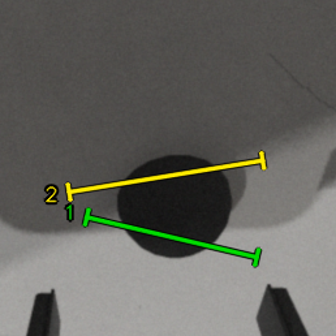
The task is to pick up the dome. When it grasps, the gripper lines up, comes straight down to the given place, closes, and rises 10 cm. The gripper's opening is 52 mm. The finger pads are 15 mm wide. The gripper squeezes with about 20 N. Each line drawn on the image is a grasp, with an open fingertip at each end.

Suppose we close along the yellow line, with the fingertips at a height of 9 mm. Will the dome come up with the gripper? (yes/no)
no
